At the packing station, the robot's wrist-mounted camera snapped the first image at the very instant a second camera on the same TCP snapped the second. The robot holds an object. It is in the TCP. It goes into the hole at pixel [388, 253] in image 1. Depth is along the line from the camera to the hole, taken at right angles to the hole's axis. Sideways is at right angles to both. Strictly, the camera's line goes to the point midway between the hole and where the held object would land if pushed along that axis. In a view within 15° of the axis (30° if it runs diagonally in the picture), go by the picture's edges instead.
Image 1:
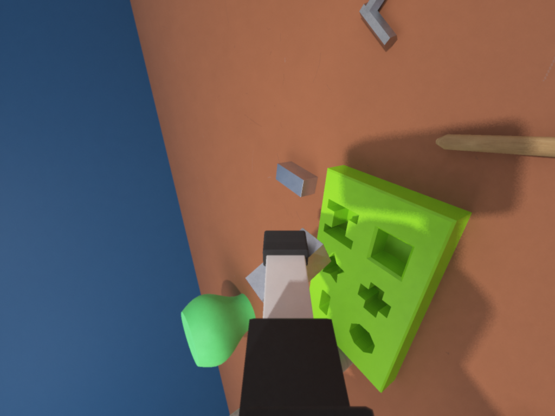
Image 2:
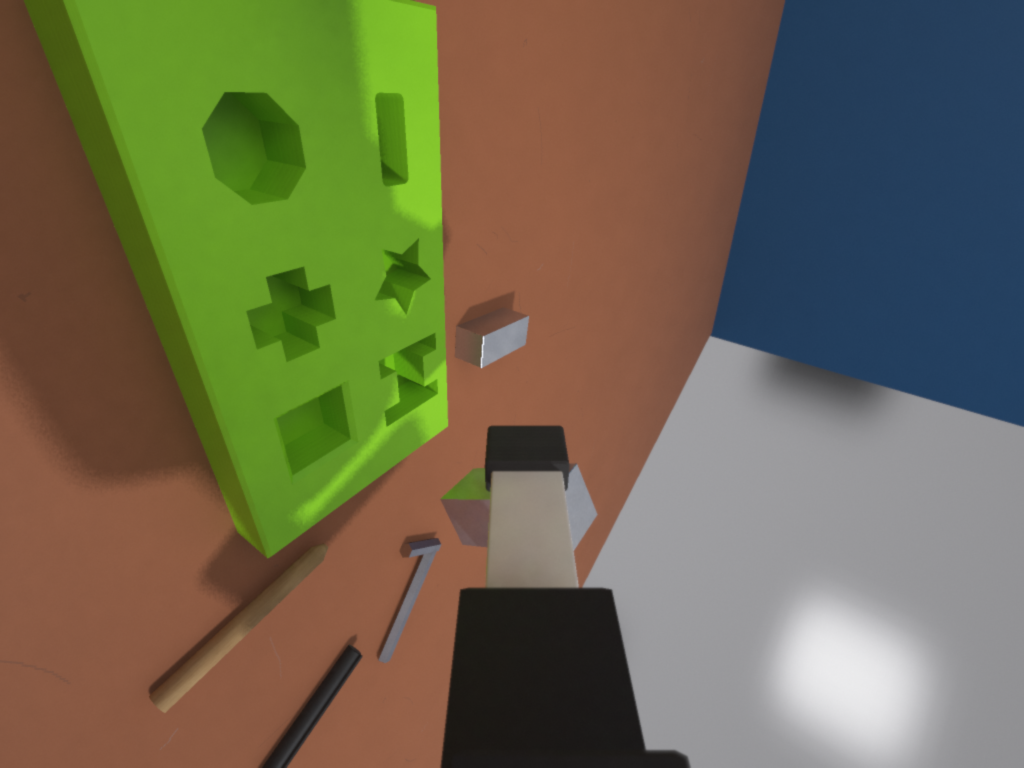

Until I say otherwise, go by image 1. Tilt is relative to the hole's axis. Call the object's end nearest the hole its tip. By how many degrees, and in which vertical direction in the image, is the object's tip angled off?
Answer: 17° up

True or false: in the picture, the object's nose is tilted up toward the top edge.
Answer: True

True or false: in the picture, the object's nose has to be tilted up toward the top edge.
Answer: False

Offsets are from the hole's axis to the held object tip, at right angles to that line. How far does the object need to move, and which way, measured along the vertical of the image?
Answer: 19 mm toward the bottom

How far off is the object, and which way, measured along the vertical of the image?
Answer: 19 mm toward the top

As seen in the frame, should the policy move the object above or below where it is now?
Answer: Below

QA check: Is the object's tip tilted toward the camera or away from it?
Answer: The tip is tilted 26° toward the camera.

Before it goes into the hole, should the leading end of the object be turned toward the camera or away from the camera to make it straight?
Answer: away
